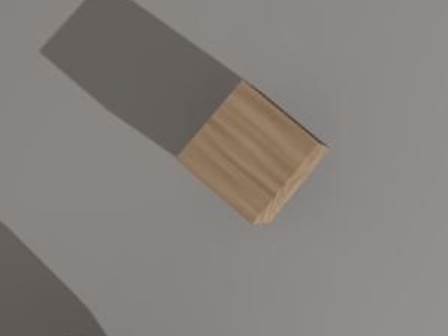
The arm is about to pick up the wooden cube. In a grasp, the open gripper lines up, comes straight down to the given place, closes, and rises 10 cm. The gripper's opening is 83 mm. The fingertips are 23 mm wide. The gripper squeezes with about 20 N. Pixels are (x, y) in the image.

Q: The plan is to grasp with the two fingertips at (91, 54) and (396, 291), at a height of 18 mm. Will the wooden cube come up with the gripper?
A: Yes
